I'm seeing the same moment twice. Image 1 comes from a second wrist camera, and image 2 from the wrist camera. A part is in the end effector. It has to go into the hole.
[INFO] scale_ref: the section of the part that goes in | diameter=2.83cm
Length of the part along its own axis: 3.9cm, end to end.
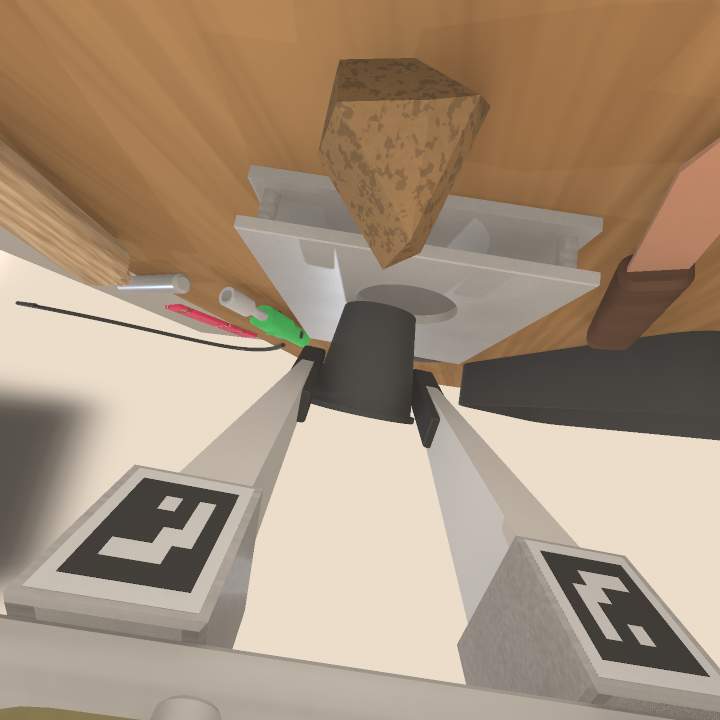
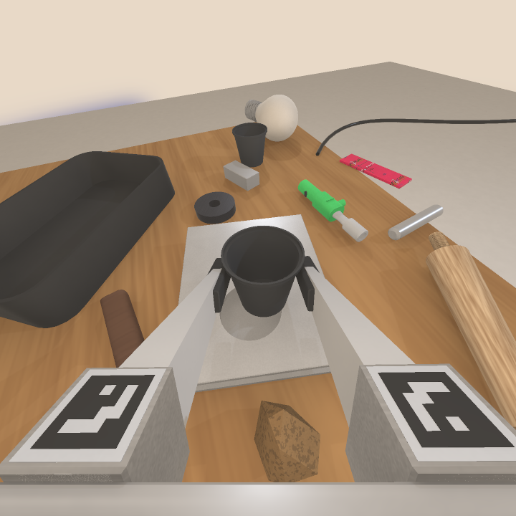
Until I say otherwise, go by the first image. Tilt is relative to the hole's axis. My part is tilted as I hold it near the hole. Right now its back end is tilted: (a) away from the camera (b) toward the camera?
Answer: a
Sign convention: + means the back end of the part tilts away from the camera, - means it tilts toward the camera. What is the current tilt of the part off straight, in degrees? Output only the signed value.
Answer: +4
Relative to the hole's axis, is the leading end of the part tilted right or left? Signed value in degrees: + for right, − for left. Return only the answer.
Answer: 2
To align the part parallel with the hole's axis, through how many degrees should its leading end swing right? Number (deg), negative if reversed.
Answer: -2
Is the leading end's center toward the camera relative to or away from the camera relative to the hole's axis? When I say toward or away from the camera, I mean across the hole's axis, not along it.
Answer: away
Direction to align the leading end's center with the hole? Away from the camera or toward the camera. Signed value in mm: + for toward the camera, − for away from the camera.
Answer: 6.3
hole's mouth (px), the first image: (405, 306)
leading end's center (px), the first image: (380, 313)
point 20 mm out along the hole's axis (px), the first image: (396, 358)
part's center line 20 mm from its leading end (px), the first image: (369, 363)
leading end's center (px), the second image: (263, 296)
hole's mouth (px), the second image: (250, 309)
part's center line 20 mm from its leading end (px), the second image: (263, 275)
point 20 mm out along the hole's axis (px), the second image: (247, 292)
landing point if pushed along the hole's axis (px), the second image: (263, 298)
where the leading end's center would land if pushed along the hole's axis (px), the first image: (380, 308)
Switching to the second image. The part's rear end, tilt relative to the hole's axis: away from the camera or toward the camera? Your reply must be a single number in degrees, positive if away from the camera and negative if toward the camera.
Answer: 4
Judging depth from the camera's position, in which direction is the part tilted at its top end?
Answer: Away from the camera's position
